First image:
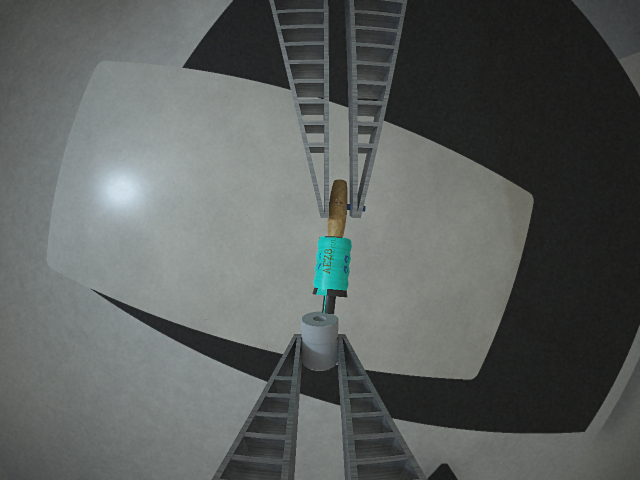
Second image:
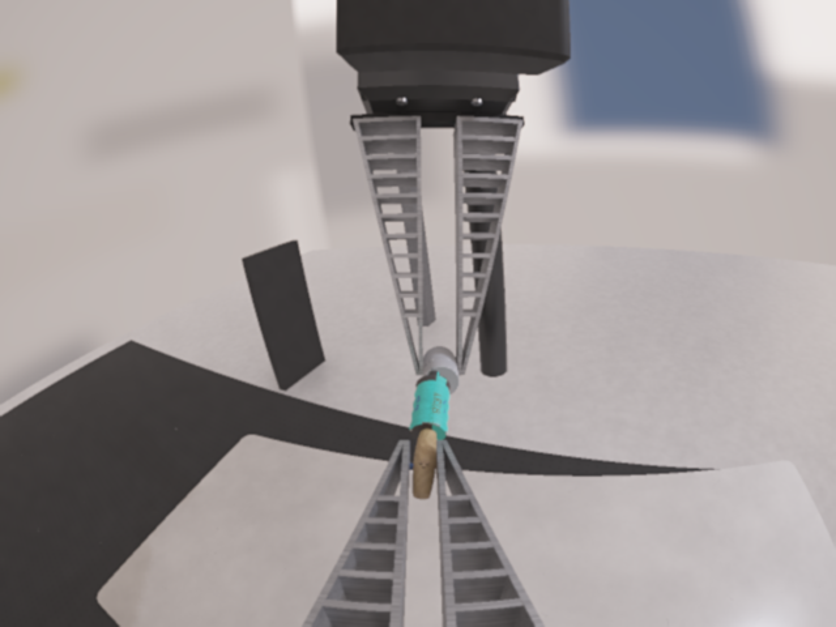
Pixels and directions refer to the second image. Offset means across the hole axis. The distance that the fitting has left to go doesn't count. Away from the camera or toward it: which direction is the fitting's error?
Toward the camera.
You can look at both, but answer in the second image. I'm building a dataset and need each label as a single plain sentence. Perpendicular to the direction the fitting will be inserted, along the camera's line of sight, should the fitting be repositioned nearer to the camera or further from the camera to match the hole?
It should be repositioned further from the camera.
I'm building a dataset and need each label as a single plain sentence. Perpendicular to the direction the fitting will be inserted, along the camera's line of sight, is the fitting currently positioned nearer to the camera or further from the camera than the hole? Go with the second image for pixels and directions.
It is positioned nearer to the camera.
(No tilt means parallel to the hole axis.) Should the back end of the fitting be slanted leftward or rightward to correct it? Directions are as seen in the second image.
It should be slanted rightward.
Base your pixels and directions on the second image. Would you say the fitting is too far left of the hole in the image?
Yes
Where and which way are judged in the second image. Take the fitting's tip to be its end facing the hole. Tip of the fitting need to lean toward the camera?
No
